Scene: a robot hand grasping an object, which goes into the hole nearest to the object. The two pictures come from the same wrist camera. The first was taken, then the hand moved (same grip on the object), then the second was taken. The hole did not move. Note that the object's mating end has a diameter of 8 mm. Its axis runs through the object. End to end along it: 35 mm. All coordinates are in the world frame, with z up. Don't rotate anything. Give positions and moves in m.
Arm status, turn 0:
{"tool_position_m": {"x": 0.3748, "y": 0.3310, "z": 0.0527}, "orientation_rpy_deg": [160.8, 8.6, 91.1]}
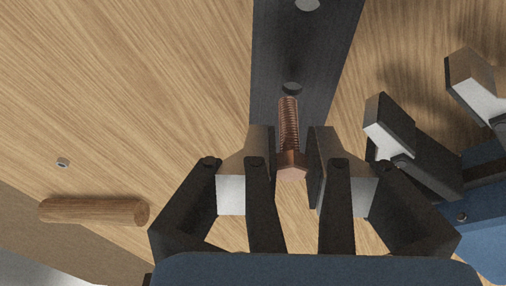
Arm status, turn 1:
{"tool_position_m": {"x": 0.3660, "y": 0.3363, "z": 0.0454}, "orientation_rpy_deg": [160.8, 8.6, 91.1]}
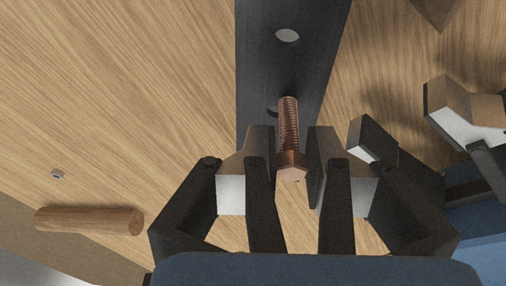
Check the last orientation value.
[160.8, 8.6, 91.1]

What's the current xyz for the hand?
{"x": 0.3660, "y": 0.3363, "z": 0.0454}

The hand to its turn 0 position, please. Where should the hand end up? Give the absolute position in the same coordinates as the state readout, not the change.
{"x": 0.3748, "y": 0.3310, "z": 0.0527}

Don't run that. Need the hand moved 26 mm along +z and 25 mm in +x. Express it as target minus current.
{"x": 0.0250, "y": 0.0000, "z": 0.0260}
